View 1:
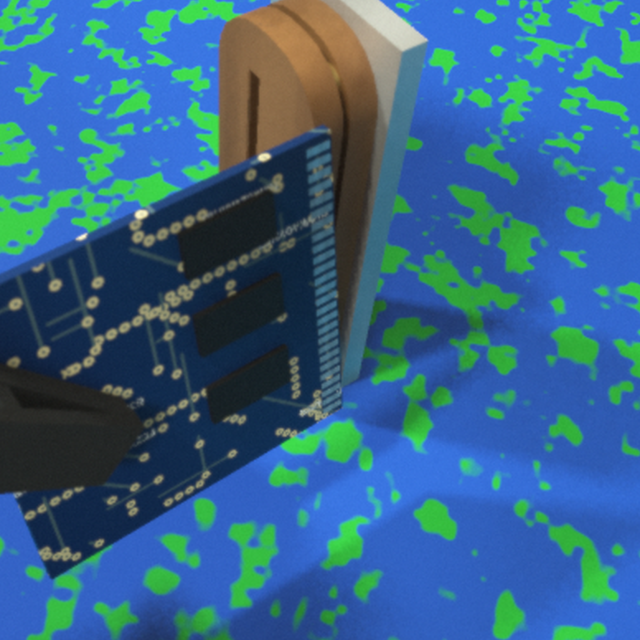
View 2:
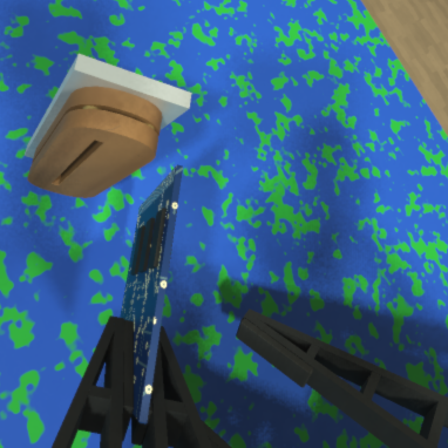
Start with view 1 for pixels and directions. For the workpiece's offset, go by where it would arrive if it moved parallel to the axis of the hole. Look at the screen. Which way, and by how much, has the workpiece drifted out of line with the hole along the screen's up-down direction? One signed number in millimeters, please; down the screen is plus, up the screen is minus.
+16.5 mm
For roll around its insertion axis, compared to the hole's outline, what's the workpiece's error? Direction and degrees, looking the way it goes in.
Counterclockwise 11.3°
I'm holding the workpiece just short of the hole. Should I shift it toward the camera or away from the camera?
I should shift it away from the camera.
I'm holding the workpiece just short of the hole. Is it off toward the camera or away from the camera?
It's off toward the camera.
